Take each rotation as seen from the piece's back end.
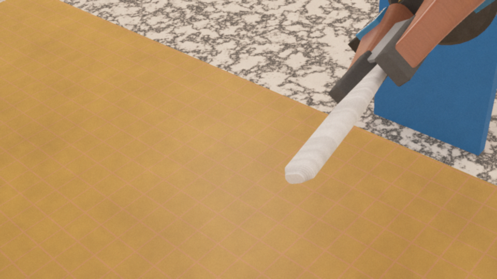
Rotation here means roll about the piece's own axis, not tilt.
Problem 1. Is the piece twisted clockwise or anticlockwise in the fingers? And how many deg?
Anticlockwise, 19°
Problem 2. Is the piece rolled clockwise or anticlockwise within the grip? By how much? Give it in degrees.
Anticlockwise, 19°
